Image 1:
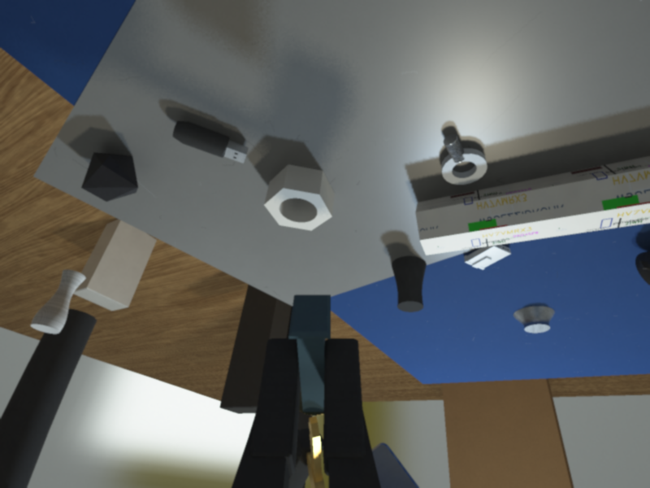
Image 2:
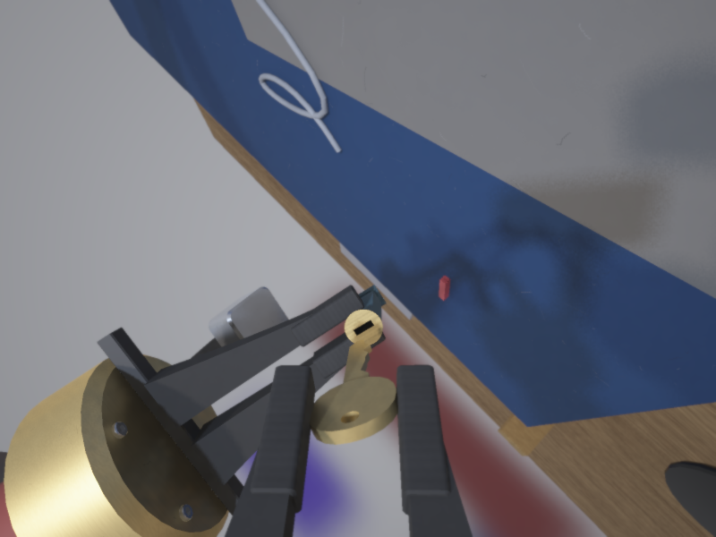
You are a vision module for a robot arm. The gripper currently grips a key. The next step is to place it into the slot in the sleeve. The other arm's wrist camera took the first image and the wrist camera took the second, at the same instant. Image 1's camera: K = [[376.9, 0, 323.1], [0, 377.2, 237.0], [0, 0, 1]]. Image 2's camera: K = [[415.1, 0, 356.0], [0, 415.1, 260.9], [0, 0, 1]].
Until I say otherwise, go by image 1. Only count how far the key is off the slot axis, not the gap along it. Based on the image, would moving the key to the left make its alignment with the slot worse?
Yes
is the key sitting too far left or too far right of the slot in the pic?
too far left
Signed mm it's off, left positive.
1 mm
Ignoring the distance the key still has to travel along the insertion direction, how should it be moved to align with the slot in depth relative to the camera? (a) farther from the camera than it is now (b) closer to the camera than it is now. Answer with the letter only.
a
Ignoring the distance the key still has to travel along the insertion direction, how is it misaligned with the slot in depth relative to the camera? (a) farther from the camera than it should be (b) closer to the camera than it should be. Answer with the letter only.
b
